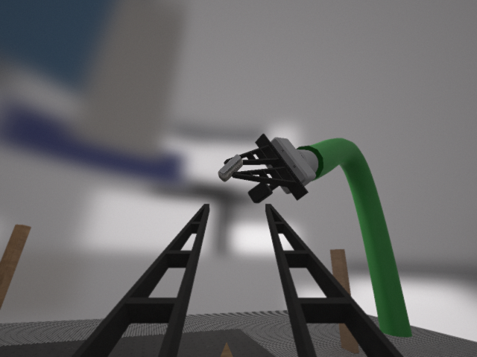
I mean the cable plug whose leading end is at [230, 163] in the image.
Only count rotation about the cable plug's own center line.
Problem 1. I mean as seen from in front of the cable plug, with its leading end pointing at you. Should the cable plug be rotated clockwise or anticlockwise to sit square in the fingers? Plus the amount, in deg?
clockwise, 16 degrees

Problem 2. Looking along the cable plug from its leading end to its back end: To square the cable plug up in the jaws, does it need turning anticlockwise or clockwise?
clockwise
